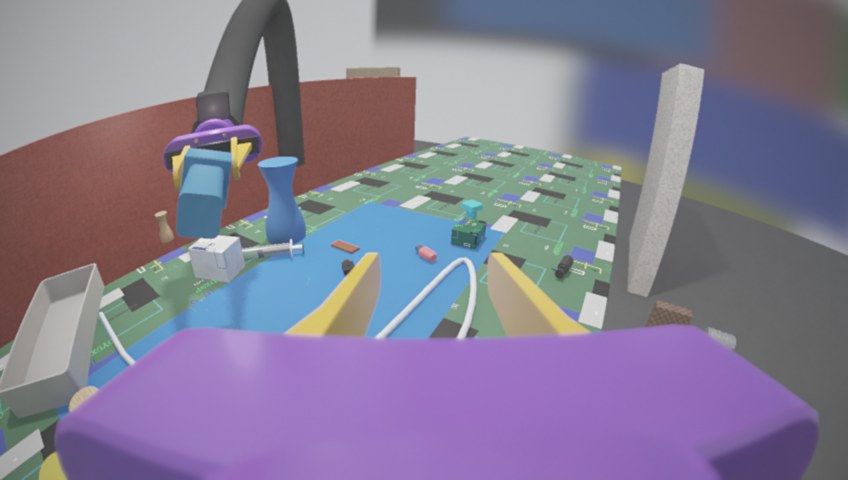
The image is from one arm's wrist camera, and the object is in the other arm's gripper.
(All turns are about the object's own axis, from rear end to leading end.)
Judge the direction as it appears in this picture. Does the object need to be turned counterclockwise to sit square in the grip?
yes

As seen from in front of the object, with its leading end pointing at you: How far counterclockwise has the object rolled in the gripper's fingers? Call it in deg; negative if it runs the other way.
-17

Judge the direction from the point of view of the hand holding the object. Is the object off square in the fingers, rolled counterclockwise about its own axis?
yes
